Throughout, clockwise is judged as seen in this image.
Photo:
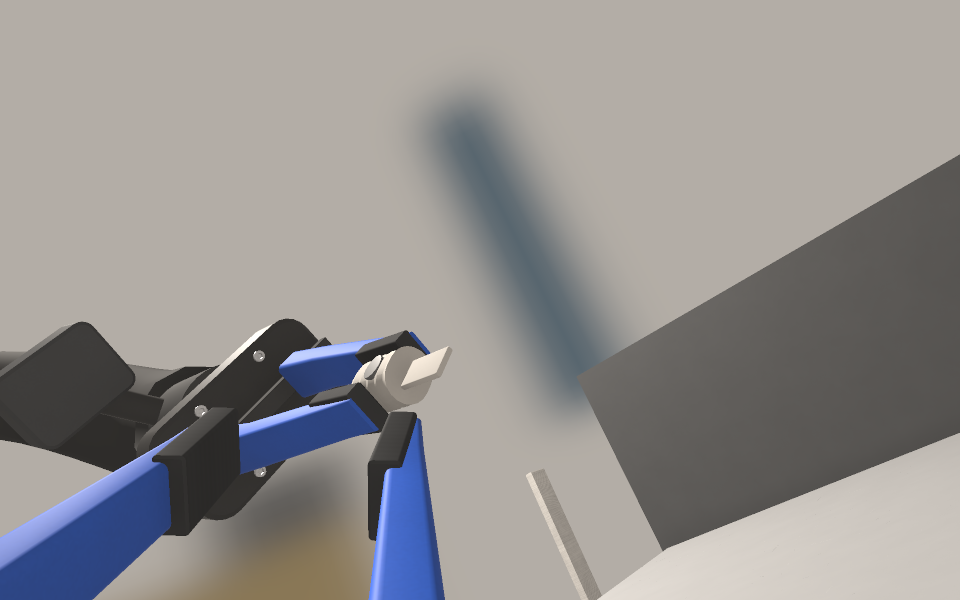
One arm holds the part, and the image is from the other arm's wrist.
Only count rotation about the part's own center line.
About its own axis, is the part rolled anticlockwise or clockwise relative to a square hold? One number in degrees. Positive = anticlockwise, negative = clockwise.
13
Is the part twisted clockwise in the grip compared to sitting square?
No
